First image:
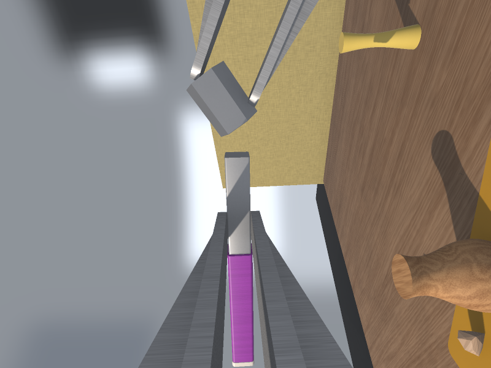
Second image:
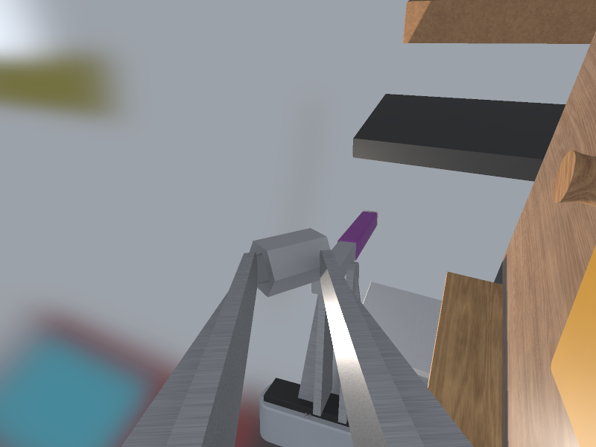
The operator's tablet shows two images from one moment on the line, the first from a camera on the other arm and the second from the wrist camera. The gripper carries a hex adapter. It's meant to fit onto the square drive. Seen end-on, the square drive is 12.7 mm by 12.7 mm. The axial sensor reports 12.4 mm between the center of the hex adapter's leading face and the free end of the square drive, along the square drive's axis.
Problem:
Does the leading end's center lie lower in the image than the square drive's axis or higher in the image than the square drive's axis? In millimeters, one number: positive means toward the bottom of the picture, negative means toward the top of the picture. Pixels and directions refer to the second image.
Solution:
-23.9
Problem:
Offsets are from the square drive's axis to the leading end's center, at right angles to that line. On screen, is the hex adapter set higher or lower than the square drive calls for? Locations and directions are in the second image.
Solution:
higher
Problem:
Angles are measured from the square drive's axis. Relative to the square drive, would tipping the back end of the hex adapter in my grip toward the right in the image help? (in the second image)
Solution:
Yes
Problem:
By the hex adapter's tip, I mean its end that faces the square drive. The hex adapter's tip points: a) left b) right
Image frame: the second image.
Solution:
b
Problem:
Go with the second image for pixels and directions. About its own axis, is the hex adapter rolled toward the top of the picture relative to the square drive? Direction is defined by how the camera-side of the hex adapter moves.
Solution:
yes
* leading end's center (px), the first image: (239, 124)
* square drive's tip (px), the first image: (236, 154)
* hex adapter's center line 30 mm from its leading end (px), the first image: (207, 79)
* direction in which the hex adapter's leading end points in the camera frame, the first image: [0.57, 0.76, 0.30]
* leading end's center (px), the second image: (317, 252)
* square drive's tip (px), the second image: (322, 284)
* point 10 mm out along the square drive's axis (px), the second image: (316, 293)
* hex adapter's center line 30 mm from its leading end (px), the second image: (265, 267)
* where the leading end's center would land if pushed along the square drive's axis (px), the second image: (325, 244)
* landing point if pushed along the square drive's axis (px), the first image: (239, 145)
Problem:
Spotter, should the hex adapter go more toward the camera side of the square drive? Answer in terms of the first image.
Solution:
Yes
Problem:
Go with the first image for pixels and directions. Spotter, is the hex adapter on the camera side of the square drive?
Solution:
No
